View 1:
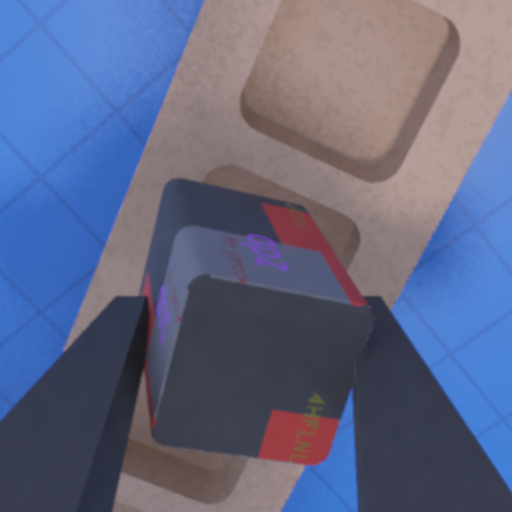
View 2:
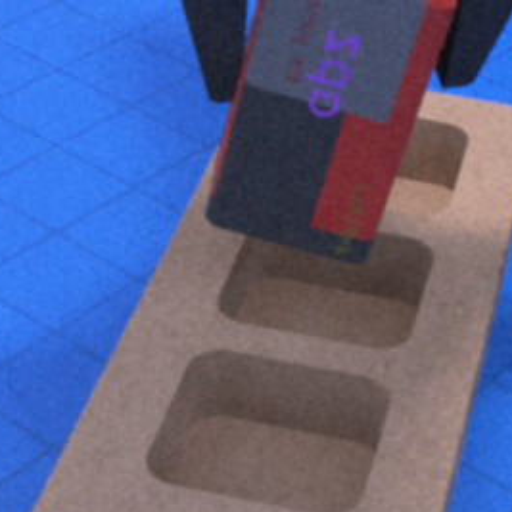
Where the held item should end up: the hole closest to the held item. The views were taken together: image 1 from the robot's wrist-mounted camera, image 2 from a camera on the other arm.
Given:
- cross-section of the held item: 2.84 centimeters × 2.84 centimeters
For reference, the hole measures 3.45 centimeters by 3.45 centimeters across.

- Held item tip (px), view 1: (222, 260)
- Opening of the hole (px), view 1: (258, 264)
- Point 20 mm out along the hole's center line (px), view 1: (254, 301)
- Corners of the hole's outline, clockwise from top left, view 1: (214, 154), (370, 226), (298, 363), (150, 301)
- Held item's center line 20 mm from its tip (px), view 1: (237, 302)
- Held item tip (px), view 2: (291, 201)
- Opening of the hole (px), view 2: (328, 278)
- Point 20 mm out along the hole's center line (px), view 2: (336, 182)
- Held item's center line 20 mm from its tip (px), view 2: (321, 101)
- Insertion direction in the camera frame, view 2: [-0.08, 0.69, 0.72]
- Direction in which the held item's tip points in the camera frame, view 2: [-0.27, 0.68, 0.68]
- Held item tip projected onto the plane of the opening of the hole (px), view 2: (287, 262)
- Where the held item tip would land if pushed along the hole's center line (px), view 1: (227, 239)
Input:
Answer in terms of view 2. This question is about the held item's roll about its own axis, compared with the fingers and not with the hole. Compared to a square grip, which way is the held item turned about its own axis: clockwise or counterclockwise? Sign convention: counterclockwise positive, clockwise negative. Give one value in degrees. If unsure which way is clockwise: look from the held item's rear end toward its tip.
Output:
-17
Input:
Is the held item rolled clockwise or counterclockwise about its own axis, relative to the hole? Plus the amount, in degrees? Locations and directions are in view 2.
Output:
9° counterclockwise
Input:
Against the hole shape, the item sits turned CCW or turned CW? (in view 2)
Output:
CCW
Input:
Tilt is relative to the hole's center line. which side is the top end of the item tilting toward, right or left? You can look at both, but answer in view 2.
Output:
right
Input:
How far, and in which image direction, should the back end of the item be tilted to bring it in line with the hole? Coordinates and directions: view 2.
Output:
11° to the left
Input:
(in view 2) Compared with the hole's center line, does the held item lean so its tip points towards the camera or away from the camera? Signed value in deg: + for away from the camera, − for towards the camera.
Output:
-1
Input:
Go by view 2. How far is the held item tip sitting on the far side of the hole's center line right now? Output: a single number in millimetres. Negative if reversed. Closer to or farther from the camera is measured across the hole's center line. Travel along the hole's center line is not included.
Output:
4
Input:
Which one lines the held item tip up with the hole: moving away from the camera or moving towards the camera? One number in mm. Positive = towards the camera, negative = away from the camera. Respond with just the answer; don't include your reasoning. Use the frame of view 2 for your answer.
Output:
4
